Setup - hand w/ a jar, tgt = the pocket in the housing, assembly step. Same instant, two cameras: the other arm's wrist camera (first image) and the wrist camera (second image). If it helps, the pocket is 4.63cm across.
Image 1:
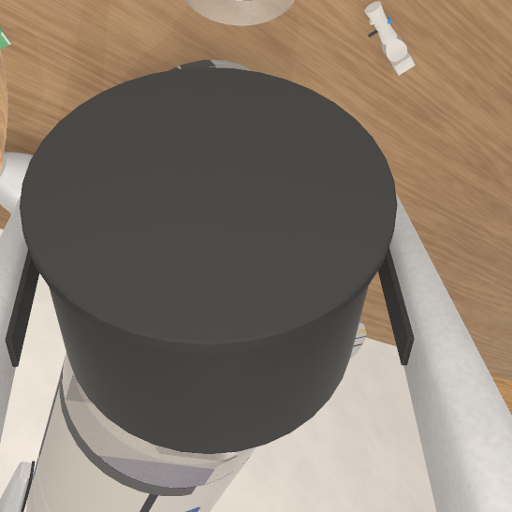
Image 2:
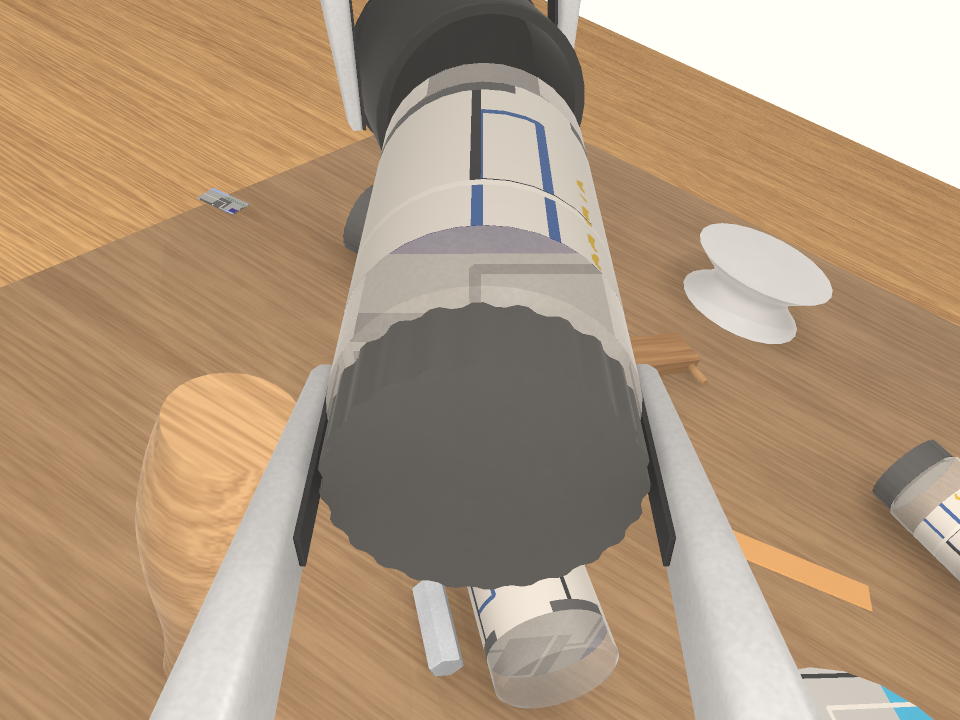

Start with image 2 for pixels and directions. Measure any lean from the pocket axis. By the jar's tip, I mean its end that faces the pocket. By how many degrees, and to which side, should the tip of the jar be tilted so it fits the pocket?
16° to the left
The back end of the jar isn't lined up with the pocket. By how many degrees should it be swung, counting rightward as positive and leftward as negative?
+16°
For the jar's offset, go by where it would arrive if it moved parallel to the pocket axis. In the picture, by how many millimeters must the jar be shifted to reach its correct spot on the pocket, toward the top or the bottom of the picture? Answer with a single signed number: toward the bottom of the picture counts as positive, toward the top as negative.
-3.2 mm
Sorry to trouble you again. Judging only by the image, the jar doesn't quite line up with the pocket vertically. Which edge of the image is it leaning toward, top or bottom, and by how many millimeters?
Bottom, 3.2 mm
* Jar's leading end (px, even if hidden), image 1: [184, 349]
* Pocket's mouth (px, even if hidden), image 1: [208, 315]
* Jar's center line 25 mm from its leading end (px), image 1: [156, 407]
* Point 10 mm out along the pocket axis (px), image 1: [208, 344]
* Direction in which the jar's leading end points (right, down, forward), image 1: [0.26, -0.68, -0.69]
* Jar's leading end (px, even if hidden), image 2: [483, 160]
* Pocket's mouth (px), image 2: [484, 115]
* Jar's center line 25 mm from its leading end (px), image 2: [483, 215]
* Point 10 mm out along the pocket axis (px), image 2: [496, 132]
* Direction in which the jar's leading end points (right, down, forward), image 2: [0.00, -0.63, 0.78]
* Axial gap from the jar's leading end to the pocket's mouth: 16.7 mm
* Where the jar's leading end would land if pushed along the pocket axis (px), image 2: [464, 131]
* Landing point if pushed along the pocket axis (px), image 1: [181, 300]
